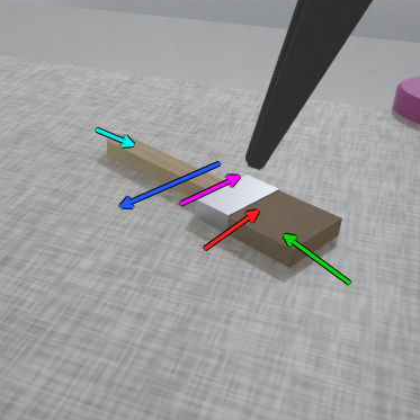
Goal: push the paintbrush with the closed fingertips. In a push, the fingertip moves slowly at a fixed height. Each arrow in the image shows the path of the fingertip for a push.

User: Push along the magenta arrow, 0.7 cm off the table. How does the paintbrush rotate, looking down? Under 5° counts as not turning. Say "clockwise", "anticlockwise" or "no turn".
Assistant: clockwise
